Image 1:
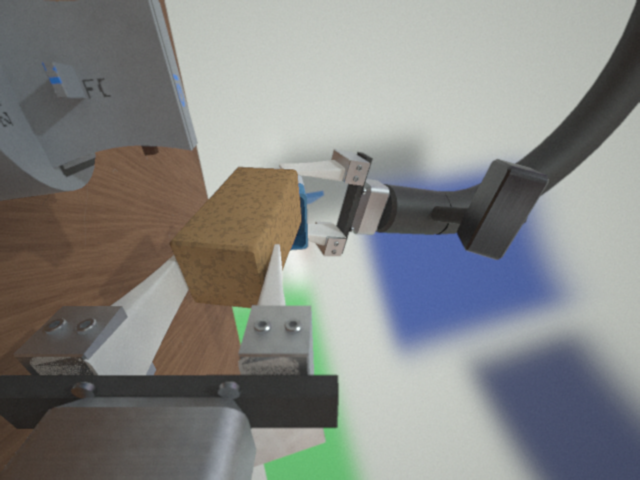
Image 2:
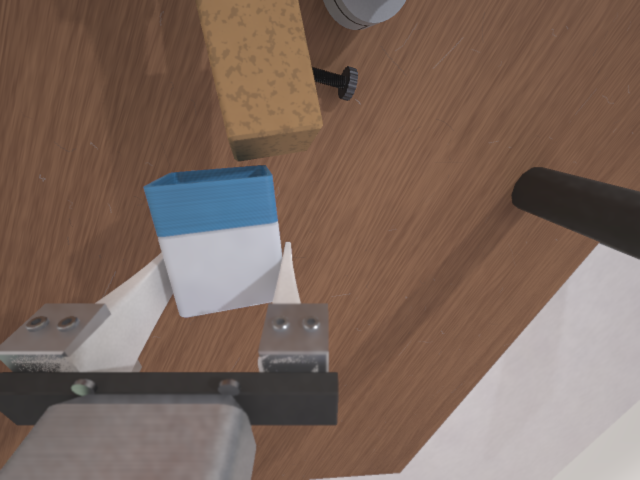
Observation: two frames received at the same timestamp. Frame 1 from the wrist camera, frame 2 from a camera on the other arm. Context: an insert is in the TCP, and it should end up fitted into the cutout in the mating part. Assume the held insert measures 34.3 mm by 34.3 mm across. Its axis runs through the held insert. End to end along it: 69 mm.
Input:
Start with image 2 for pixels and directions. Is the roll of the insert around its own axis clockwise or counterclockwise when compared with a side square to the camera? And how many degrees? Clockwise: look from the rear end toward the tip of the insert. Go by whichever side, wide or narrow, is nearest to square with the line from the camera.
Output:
7° counterclockwise
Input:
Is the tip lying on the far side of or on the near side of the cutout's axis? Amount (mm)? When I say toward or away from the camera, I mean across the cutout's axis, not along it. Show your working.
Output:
Image 2: tip at (275, 146), cutout at (215, 173)
Image 1: tip at (270, 195), cutout at (275, 225)
Let g be the gap along the axis, d the offset away from image 2's camera, and s the offset to the right in image 2
s ≈ 24.7 mm
In image 2 it looks 8.3 mm out along the axis: 0.99 g + 0.11 d - 0.01 s = 8.3
In image 1 it looks -2.0 mm across the axis (right is positive): -1.0 d - 0.06 s = -2.0
Solving: g = 8.6 mm, d = 0.5 mm
=> 0.5 mm to the far side
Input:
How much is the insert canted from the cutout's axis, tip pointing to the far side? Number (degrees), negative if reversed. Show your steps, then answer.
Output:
If it were straight, the insert would be seen about 88° from end-on
It's seen about 104° from end-on
Its rear end leans 104 - 88 = 16° to the far side, so its tip points to the near side
=> -16
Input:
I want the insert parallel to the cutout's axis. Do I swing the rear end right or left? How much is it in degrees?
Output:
4° right
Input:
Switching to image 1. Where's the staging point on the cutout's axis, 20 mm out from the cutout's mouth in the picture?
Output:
(276, 242)
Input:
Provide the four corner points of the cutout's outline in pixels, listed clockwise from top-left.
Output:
(239, 199), (304, 195), (306, 247), (249, 252)
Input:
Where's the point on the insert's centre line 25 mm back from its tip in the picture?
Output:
(256, 219)
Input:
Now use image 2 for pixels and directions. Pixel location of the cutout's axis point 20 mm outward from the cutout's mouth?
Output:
(204, 119)
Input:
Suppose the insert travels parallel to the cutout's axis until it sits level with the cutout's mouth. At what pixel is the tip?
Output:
(277, 168)
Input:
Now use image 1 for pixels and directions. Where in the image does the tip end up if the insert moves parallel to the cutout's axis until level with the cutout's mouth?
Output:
(270, 189)
